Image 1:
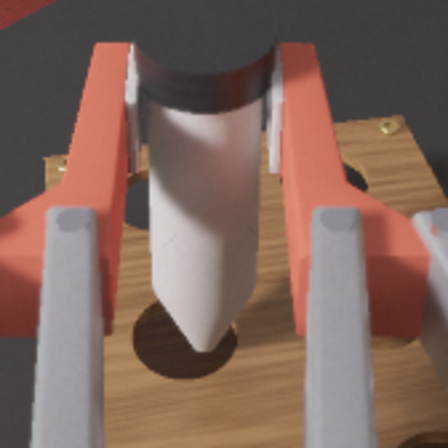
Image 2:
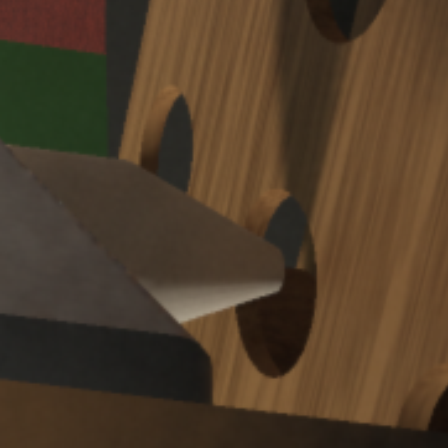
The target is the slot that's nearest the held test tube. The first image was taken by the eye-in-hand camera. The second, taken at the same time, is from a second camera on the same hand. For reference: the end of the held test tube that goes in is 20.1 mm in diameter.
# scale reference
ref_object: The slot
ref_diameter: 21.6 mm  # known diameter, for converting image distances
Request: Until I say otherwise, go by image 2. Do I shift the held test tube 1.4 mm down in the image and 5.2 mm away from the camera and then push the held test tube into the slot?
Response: Yes. It's already straight, so go ahead.
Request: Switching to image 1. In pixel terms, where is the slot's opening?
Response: (185, 335)
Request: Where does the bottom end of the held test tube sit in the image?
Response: (204, 341)
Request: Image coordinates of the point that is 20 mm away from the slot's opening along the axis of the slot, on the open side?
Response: (183, 260)
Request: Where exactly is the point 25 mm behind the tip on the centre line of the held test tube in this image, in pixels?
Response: (204, 249)
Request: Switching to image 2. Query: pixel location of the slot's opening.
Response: (272, 281)
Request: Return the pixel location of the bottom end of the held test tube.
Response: (274, 269)
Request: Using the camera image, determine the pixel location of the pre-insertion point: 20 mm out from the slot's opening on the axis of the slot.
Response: (105, 258)
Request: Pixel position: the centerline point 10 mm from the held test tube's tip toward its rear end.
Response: (189, 258)
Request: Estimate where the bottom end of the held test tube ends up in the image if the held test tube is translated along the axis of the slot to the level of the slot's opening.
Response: (293, 271)
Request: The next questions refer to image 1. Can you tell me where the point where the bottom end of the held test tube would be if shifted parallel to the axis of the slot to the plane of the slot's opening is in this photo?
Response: (204, 349)
